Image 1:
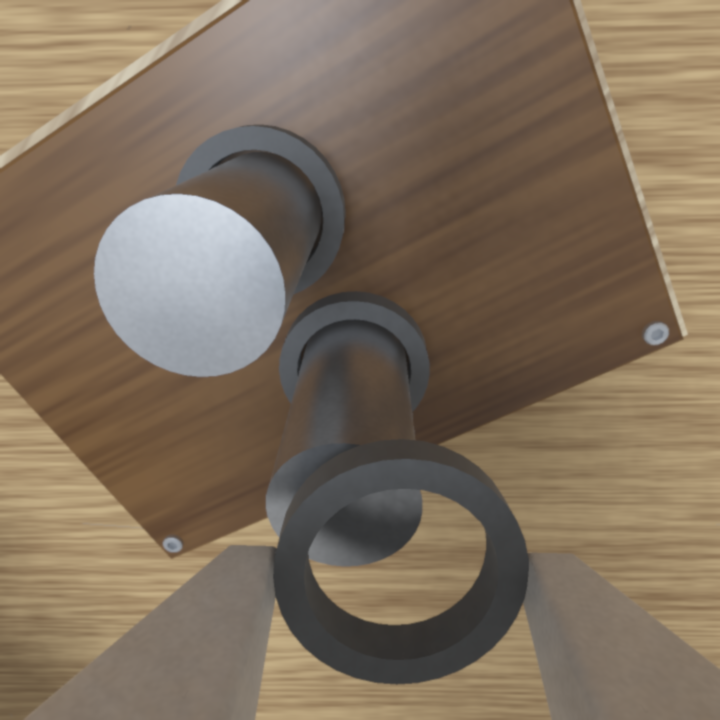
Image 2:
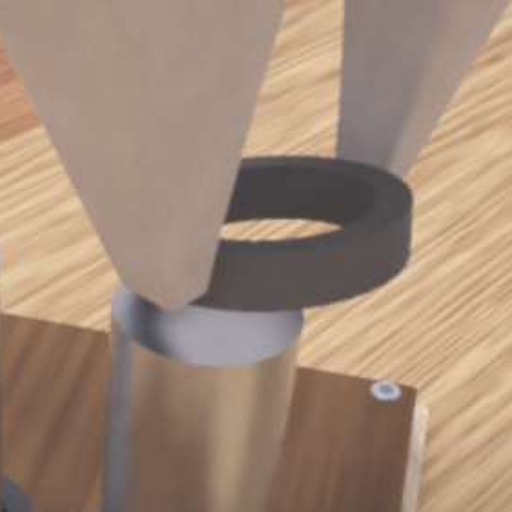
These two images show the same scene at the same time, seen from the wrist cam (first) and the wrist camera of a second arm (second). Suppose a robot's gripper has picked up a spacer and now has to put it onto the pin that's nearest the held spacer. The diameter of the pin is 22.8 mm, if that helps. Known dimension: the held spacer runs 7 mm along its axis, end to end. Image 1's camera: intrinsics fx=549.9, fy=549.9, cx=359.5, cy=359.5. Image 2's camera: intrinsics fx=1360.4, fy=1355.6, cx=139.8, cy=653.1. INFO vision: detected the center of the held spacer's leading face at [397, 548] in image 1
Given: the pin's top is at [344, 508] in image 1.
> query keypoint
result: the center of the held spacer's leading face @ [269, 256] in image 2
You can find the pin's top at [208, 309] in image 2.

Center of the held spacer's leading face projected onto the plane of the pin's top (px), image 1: [395, 522]
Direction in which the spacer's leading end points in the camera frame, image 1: [-0.02, -0.24, 0.97]
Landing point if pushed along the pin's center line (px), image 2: [264, 293]
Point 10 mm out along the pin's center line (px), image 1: [340, 561]
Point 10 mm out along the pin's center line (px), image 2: [217, 232]
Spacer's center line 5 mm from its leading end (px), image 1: [400, 570]
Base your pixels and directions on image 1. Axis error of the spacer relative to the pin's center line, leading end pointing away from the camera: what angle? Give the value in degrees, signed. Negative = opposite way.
12
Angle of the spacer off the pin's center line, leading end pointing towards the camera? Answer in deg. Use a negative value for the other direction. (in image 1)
-12
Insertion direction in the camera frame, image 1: [0.02, -0.44, 0.90]
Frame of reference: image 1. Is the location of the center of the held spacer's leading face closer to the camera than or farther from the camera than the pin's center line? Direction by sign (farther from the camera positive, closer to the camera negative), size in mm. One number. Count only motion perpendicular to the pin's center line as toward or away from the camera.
2.5
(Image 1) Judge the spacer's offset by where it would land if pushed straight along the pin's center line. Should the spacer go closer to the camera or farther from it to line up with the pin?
Closer
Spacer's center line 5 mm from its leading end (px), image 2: [269, 214]
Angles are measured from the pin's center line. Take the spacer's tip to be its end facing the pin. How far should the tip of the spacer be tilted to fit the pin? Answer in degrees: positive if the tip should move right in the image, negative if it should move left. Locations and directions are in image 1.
+2°
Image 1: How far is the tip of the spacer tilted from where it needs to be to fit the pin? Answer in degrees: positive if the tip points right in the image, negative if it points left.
-2°
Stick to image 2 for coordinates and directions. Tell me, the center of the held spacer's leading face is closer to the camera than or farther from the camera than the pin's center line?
Farther
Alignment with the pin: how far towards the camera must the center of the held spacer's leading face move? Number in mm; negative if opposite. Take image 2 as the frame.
4.8
